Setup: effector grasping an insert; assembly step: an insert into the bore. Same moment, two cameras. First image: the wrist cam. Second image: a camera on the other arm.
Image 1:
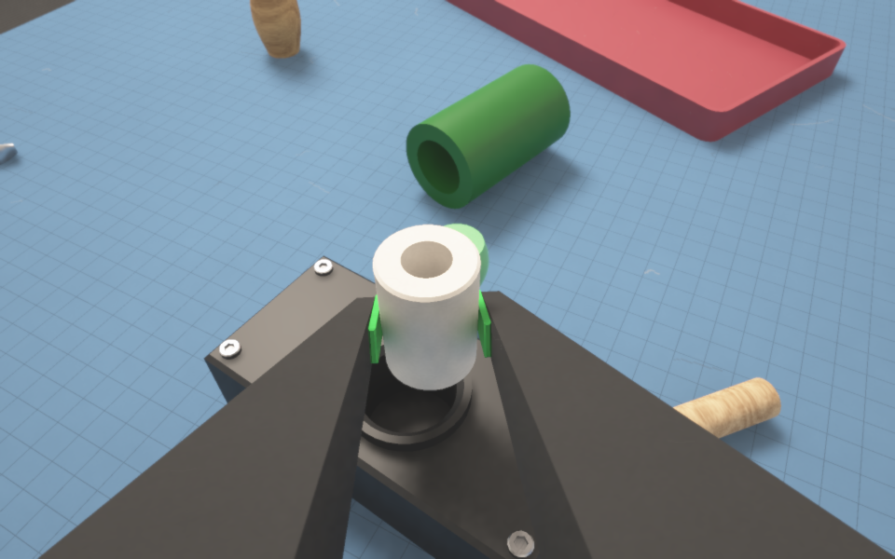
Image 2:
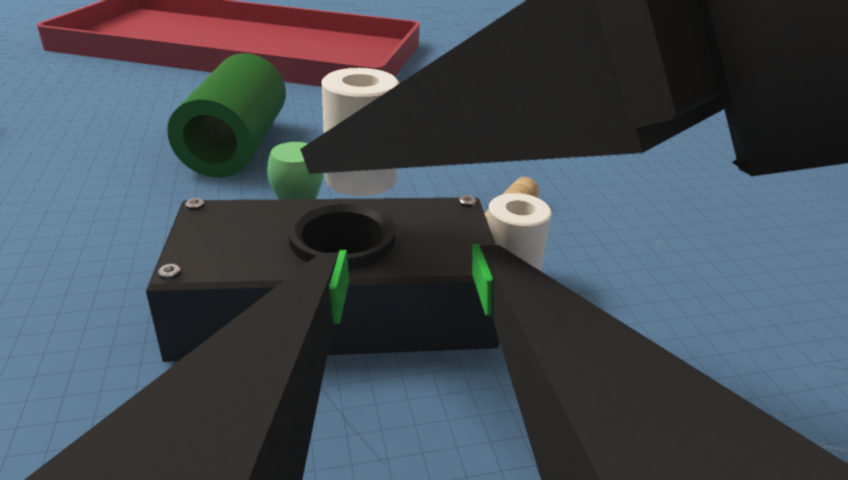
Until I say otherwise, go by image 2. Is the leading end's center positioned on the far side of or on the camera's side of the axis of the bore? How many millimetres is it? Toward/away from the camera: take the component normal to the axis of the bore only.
Far side, 2.8 mm

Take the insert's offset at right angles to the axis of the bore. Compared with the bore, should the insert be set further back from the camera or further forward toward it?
Further forward

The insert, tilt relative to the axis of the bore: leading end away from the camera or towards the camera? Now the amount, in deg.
0.0 deg
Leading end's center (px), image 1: (431, 351)
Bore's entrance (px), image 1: (407, 384)
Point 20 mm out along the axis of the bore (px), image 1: (402, 336)
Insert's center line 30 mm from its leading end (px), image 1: (426, 261)
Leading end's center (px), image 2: (361, 178)
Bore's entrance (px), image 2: (342, 227)
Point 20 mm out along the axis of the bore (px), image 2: (341, 170)
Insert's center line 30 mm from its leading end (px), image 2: (360, 82)
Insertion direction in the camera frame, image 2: [-0.05, 0.84, 0.54]
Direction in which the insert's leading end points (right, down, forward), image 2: [-0.05, 0.84, 0.54]
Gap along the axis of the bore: 15.8 mm
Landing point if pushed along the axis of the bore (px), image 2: (361, 222)
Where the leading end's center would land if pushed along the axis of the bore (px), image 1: (432, 388)

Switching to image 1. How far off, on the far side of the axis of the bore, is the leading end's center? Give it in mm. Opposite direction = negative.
-1.7
